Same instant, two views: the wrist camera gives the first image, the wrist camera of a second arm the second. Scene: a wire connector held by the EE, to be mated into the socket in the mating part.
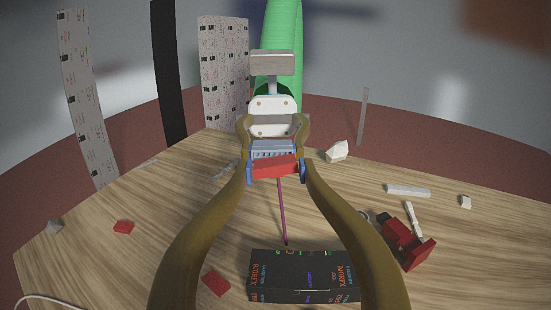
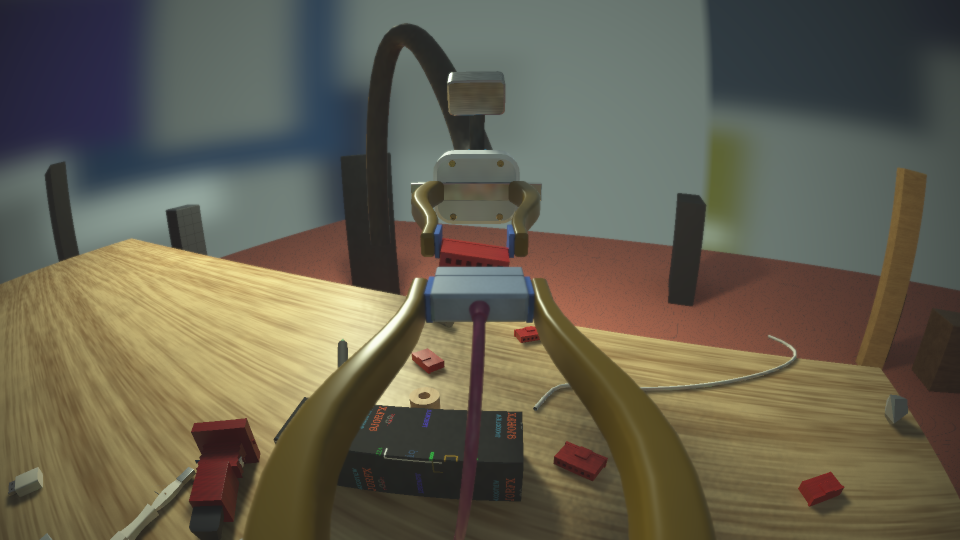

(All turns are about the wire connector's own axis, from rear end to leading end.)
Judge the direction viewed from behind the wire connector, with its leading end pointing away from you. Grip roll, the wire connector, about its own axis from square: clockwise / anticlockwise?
Anticlockwise
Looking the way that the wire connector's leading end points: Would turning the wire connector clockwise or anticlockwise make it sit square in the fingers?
Clockwise
